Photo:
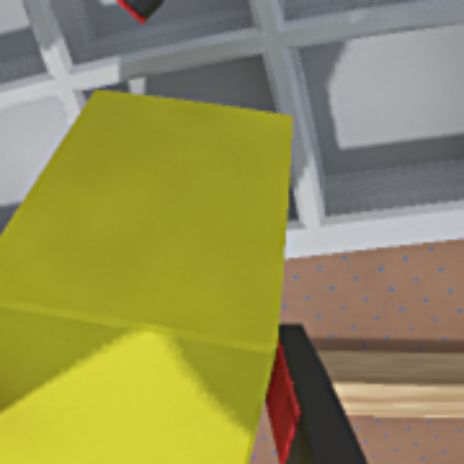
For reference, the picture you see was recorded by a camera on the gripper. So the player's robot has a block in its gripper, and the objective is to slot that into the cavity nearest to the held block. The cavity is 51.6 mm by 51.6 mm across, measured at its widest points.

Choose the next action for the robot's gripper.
Twist the block 20° counterclockwise, as seen from its tail end. Shift the block 1.0 mm to the far side. Then guide it straight in.
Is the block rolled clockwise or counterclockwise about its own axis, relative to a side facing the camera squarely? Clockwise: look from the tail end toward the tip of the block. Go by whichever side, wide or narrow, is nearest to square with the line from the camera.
Counterclockwise
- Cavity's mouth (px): (193, 157)
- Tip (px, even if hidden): (186, 186)
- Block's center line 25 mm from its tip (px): (171, 235)
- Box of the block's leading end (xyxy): [96, 91, 289, 274]
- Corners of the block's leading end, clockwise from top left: (99, 91), (289, 117), (262, 274), (96, 247)
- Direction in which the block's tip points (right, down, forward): [0.26, -0.62, 0.74]
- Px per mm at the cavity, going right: 3.5
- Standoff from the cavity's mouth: 18.8 mm
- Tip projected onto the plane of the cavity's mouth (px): (195, 155)
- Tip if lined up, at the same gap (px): (183, 188)
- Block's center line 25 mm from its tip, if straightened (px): (171, 235)
